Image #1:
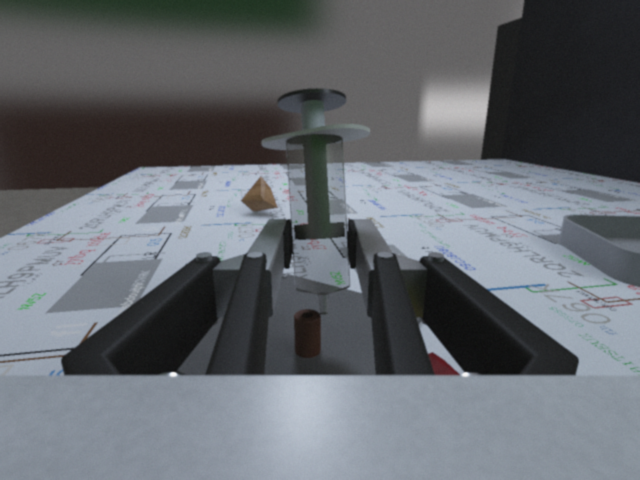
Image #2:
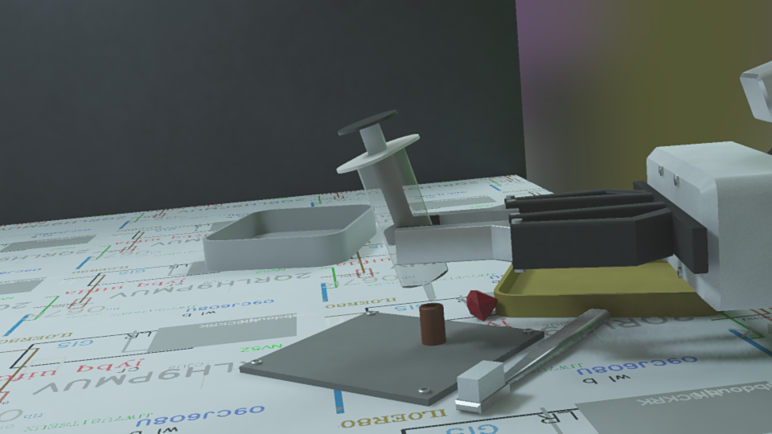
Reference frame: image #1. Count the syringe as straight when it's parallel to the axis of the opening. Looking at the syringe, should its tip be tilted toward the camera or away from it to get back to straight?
away
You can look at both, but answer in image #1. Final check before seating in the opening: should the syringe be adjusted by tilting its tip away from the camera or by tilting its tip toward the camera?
It should be adjusted by tilting its tip 14.9° away from the camera.
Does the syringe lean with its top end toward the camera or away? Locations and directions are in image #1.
away
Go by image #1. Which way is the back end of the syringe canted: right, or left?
It's canted left.
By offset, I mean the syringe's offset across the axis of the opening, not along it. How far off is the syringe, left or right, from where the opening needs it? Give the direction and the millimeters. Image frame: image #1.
7 mm right
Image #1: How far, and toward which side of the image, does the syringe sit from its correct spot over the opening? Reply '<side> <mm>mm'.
right 7mm
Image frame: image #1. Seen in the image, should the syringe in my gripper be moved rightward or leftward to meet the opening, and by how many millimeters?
Leftward, 7 mm
